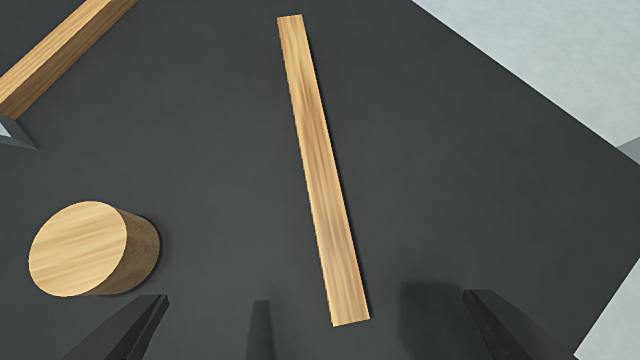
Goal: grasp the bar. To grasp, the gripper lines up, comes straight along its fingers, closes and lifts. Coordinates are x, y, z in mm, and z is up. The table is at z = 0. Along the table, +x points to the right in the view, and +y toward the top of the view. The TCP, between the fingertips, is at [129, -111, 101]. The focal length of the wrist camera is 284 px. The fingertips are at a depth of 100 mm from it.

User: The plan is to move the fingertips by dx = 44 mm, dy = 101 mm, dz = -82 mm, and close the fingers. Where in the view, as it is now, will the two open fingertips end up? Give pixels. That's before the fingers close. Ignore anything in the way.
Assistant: [307, 145] and [445, 144]

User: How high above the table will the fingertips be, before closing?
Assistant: 19 mm

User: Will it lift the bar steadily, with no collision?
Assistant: No

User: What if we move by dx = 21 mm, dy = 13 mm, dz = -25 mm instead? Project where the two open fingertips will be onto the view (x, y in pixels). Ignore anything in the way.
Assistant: [248, 263] and [475, 260]

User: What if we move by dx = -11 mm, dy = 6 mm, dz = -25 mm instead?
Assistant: [175, 281] and [408, 277]

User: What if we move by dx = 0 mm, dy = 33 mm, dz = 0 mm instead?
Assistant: [184, 205] and [447, 202]

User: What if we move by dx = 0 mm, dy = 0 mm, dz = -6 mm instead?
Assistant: [177, 296] and [453, 292]

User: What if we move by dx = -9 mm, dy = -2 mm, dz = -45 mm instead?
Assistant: [194, 297] and [401, 294]

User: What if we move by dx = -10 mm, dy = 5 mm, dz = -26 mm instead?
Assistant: [177, 282] and [410, 278]
